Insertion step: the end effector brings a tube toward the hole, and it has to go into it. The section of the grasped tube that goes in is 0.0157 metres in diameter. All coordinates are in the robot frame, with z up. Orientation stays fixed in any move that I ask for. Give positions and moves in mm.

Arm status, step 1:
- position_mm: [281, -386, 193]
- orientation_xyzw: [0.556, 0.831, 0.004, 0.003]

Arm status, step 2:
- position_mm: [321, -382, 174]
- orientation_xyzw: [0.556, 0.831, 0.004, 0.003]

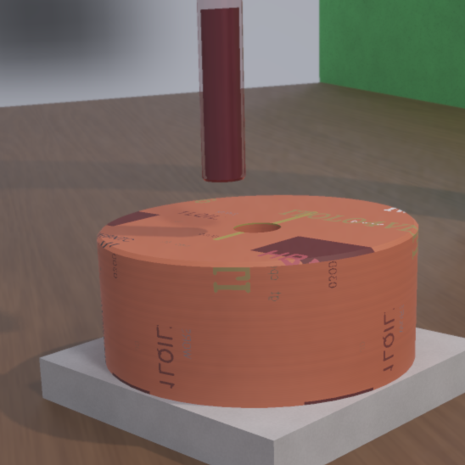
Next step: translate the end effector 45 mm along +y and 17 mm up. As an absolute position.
[321, -337, 191]
